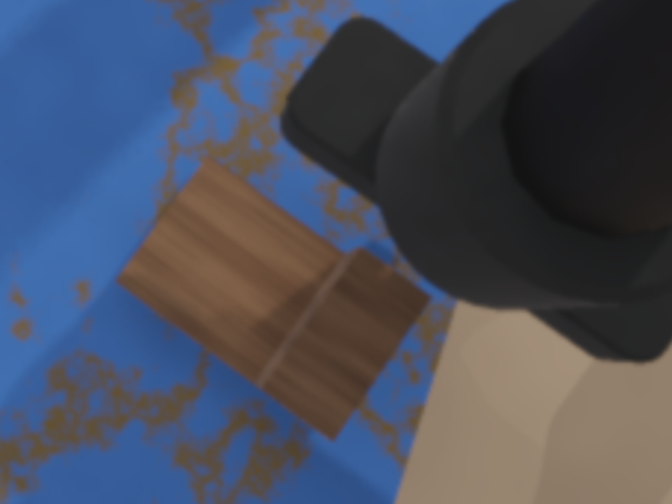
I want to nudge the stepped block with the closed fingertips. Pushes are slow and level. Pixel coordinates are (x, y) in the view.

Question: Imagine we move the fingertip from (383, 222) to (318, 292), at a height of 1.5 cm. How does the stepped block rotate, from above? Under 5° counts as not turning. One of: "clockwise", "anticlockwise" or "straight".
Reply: straight
